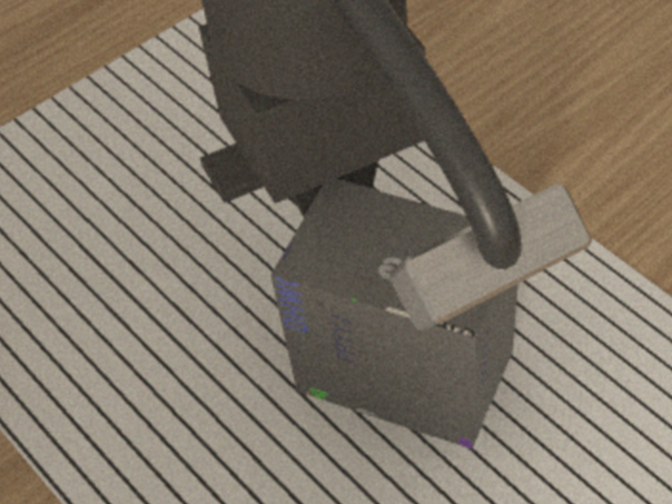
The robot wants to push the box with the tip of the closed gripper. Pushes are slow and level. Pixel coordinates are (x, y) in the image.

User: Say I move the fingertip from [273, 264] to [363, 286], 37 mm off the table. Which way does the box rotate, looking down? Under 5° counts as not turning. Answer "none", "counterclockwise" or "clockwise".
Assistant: clockwise

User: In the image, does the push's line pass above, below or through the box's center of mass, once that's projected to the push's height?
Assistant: Above it

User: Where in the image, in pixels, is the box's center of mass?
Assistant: [402, 316]

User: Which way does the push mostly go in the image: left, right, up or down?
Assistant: right
